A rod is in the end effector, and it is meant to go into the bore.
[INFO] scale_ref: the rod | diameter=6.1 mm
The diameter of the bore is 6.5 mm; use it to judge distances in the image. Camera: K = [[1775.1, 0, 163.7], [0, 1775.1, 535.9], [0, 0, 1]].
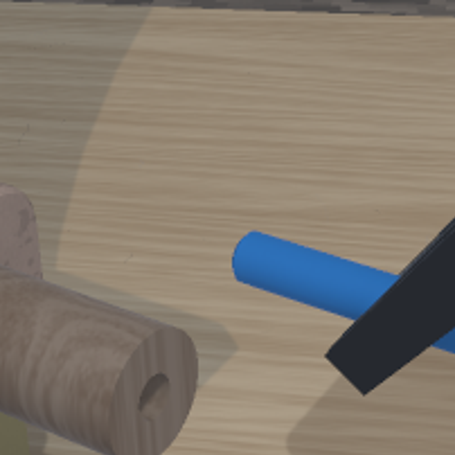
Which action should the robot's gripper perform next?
Shift the rod 20 mm toward the bottom of the picture and 16 mm away from the viewer. Then slide it straight in.
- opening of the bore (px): (154, 397)
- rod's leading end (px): (244, 255)
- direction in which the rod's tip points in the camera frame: [-0.79, -0.34, 0.51]
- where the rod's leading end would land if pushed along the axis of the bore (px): (139, 221)
